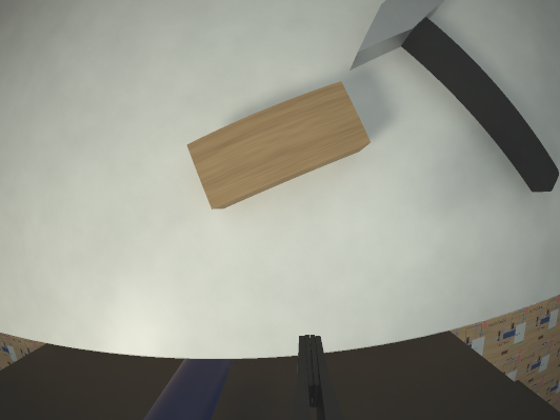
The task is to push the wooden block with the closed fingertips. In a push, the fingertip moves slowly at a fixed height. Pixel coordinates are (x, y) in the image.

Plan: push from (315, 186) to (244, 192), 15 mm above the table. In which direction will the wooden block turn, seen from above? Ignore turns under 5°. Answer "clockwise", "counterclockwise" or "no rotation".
clockwise

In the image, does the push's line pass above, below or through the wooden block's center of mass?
Below it

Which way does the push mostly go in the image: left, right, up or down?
left
